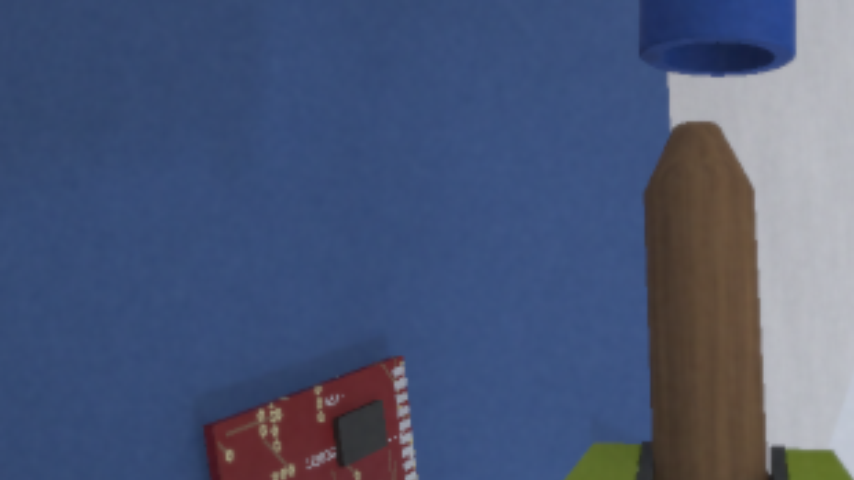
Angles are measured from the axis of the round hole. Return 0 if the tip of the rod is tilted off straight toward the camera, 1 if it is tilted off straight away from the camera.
1
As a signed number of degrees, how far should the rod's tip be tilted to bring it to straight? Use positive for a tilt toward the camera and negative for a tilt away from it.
+7°
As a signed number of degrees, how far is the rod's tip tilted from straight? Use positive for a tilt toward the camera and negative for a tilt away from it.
-7°
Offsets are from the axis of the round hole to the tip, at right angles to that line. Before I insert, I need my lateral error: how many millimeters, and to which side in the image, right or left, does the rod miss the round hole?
3 mm, left
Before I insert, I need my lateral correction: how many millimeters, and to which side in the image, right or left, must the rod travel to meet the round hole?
3 mm, right
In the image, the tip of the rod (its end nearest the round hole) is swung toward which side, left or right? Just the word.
left
